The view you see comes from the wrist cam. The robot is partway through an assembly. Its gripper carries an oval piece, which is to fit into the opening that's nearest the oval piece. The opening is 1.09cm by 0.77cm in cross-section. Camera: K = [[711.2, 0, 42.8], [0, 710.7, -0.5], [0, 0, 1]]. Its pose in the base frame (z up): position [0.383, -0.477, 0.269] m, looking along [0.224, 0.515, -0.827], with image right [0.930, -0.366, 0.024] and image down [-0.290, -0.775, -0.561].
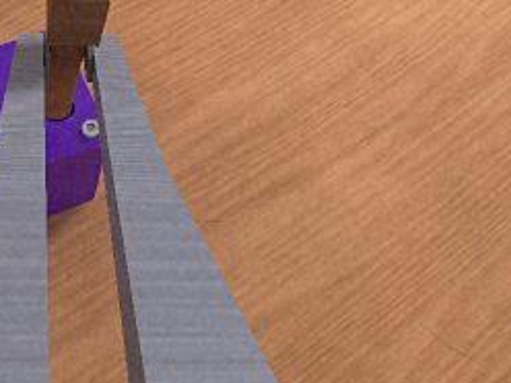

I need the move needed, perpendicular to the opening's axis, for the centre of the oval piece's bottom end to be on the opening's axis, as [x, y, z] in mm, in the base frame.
[3.4, 3.6, 0.0]
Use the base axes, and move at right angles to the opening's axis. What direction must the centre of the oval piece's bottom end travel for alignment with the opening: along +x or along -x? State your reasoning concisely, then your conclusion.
Move right ≈ 1.4 mm, along [0.89, -0.45, 0.00]
Move farther from the camera ≈ 4.8 mm, along [0.45, 0.89, 0.00]
x: 1.4 × 0.89 + 4.8 × 0.45 = 3.4 mm
=> +x
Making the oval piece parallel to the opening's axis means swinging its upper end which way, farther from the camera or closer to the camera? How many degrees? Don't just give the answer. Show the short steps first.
If it were straight, the oval piece would be seen about 25° from end-on
It's seen about 29° from end-on
Its upper end leans 29 - 25 = 4° farther from the camera, so its tip points closer to the camera
=> Closer, 4°
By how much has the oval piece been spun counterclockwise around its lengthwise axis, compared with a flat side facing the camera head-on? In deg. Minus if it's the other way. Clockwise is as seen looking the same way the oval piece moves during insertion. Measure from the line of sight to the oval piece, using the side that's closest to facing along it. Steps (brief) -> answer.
Across its tip, its midline runs from [39, 109] to [69, 111]
Square to the camera, that would run from [39, 107] to [69, 113]
So it's rolled about 10° counterclockwise
=> 10
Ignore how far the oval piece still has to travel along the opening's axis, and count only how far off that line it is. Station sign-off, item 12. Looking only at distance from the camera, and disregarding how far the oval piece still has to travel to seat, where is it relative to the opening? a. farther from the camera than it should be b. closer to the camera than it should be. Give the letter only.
b
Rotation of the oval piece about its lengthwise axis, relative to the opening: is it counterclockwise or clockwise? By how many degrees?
Clockwise, 22°
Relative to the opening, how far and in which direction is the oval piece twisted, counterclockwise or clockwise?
It's twisted 22° clockwise.
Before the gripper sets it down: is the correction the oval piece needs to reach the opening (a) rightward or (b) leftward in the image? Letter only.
a
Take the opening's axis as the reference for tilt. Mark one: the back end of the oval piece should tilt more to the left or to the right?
left
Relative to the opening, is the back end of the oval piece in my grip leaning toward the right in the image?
Yes
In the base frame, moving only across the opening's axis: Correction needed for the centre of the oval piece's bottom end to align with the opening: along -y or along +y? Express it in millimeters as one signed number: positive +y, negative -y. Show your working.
Move right ≈ 1.4 mm, along [0.89, -0.45, 0.00]
Move farther from the camera ≈ 4.8 mm, along [0.45, 0.89, 0.00]
y: 1.4 × -0.45 + 4.8 × 0.89 = 3.6 mm
=> 3.6
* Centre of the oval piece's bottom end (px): [54, 110]
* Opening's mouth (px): [59, 110]
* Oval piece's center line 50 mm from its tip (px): [73, 17]
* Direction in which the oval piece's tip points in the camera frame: [-0.08, 0.60, 0.80]
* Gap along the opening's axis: 9.6 mm
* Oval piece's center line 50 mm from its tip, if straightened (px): [62, 25]
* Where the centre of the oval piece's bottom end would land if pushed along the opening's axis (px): [53, 123]
